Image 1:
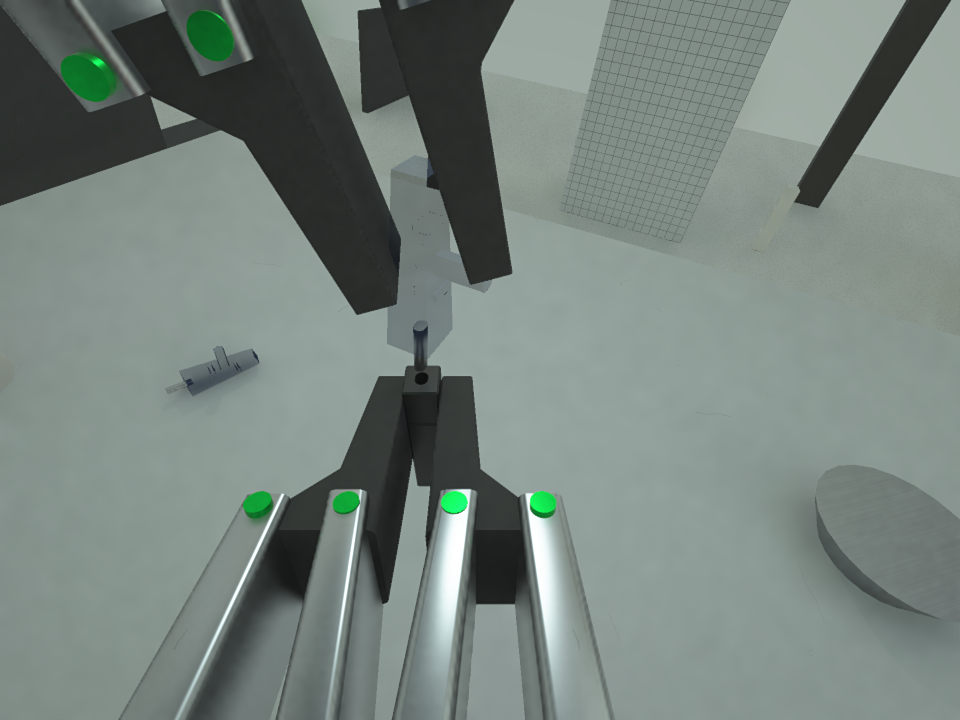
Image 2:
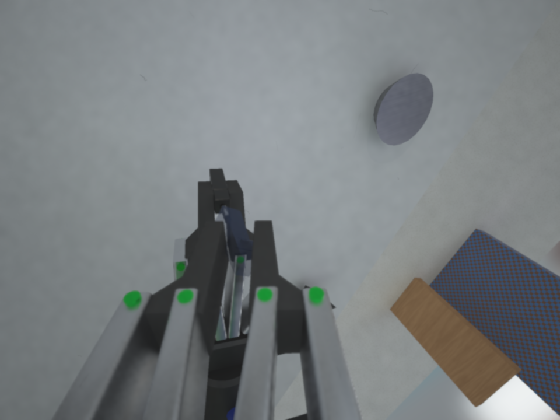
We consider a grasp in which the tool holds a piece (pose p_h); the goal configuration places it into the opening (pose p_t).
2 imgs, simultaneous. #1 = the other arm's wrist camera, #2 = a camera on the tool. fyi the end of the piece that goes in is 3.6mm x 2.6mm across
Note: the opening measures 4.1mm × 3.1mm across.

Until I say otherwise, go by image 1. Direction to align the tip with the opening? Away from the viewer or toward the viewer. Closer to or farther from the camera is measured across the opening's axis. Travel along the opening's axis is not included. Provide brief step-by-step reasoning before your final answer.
Image 1: tip at (420, 366), opening at (421, 378)
Image 2: tip at (223, 207), opening at (222, 206)
Let g be the gap along the axis, d the offset away from image 1's camera, and s the offset to the right in image 1
s ≈ 0.2 mm
In image 1 it looks 2.7 mm out along the axis: 0.7 g + 0.71 d = 2.7
In image 2 it looks 0.5 mm out along the axis: 0.54 g - 0.84 d - 0.02 s = 0.5
Solving: g = 2.7 mm, d = 1.1 mm
Final answer: Toward

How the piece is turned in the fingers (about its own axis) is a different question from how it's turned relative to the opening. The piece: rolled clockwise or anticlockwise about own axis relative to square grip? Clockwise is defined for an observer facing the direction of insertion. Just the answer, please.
Clockwise

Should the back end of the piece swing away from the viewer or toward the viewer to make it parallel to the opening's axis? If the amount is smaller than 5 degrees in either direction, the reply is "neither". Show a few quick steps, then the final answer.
Tip at (420, 366)
30 mm back along its center line: (420, 251)
If it were straight, that would be at (406, 250)
The difference has a component of 1.8 px toward the viewer
At about 2.8 px/mm, that's 1.8 / 2.8 = 0.6 mm
Its back end leans asin(0.6 / 30) = 1° that way, so its tip points away from the viewer
Final answer: neither

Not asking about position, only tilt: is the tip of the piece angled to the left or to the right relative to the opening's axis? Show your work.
Tip at (420, 366)
30 mm back along its center line: (420, 251)
If it were straight, that would be at (406, 250)
The difference has a component of 13.3 px to the right
At about 5.46 px/mm, that's 13.3 / 5.46 = 2.4 mm
Its back end leans asin(2.4 / 30) = 5° that way, so its tip points to the left
Final answer: Left

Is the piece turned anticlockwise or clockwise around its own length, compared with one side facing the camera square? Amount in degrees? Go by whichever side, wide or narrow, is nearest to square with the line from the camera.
Clockwise, 30 degrees

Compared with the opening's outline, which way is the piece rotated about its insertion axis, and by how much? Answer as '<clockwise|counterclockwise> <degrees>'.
clockwise 25

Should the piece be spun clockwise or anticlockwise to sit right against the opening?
anticlockwise
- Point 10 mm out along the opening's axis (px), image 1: (417, 346)
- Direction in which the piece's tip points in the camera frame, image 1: [-0.08, 0.72, 0.69]
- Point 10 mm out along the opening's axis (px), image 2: (225, 217)
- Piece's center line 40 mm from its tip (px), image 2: (242, 259)
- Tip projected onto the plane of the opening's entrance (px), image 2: (222, 205)
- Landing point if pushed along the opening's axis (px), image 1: (421, 374)
